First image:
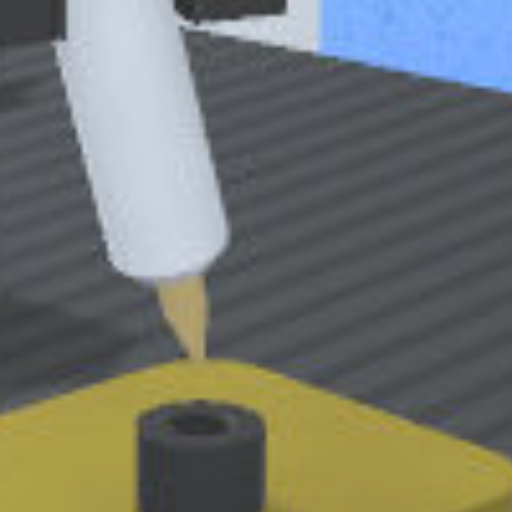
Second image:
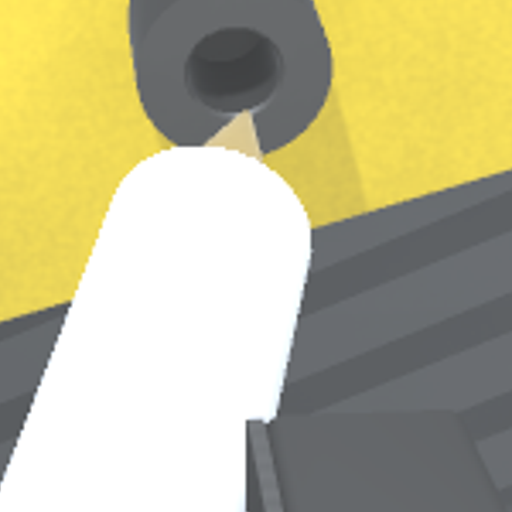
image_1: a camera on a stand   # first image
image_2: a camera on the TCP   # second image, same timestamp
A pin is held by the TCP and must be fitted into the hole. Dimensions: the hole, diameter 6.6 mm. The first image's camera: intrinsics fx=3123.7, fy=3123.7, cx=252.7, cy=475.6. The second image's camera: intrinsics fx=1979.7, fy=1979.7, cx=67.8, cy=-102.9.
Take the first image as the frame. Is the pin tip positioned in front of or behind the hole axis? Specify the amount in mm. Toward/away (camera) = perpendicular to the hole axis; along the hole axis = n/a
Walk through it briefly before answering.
The first image: tip at [200, 365], hole at [199, 423]
The second image: tip at [245, 115], hole at [234, 72]
Let g be the gap along the axis, d the offset away from the first image's camera, and s the offset to the right in the first image
s ≈ 0.0 mm
In the first image it looks 6.2 mm out along the axis: 0.93 g + 0.36 d = 6.2
In the second image it looks 3.0 mm out along the axis: 0.44 g - 0.69 d + 0.57 s = 3.0
Solving: g = 6.7 mm, d = -0.1 mm
Final answer: 0.1 mm in front
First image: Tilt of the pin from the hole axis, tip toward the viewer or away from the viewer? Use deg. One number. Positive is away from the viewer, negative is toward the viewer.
10
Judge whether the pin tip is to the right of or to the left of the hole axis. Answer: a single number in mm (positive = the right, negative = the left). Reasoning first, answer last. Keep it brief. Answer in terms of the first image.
Tip at [200, 365], hole at [199, 423]
Gap along the axis ≈ 6.6 mm
Pushed straight in, it lands at [200, 423]
Its miss has a component of 0.4 px to the right
Scale that way ≈ 9.3 px/mm
Offset = 0.4 / 9.3 = 0.0 mm
Final answer: 0.0
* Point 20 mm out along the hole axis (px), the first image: [199, 246]
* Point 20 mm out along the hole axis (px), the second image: [270, 212]
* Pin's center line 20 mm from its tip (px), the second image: [194, 284]
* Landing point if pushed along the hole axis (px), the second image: [234, 73]
